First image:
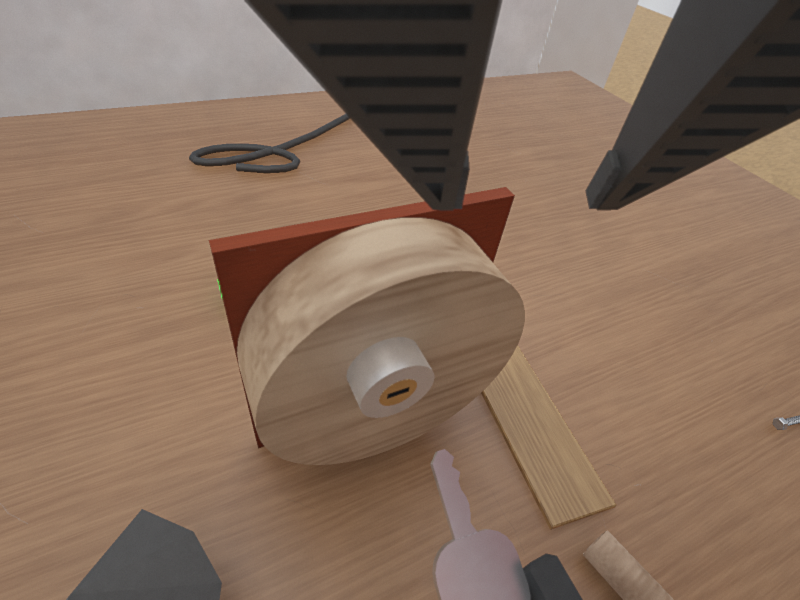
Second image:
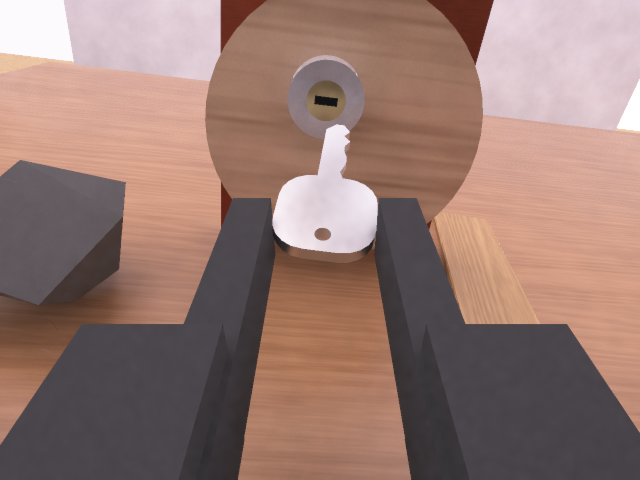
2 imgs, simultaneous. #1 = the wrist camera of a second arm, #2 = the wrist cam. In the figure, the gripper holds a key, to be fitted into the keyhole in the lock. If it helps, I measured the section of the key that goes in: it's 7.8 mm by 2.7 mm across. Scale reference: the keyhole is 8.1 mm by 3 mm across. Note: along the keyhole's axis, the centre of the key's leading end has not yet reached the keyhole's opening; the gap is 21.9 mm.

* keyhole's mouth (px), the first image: (398, 392)
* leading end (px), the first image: (440, 450)
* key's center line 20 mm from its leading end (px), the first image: (461, 519)
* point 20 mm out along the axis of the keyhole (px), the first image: (425, 445)
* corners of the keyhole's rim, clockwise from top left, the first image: (387, 393), (409, 386), (408, 391), (386, 399)
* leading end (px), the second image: (339, 128)
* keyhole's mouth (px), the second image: (326, 101)
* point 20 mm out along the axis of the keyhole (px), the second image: (326, 115)
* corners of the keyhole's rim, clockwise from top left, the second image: (315, 95), (338, 98), (336, 106), (314, 104)
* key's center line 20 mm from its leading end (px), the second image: (333, 171)
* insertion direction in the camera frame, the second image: [-0.01, -0.50, 0.87]
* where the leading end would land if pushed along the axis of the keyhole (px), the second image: (337, 111)
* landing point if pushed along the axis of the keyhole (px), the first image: (409, 393)

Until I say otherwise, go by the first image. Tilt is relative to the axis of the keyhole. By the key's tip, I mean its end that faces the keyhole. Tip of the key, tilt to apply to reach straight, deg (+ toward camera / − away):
-18°

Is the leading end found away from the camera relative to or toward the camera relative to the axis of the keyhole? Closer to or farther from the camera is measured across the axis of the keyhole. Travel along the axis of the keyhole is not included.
away

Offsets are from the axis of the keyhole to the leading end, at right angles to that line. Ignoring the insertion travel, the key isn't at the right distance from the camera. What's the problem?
It's too far from the camera.

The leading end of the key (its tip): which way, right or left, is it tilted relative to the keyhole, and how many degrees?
Right, 12°

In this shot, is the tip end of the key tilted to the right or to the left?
It's tilted to the right.

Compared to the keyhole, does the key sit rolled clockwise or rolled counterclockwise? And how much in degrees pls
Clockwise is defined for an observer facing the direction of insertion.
3° counterclockwise
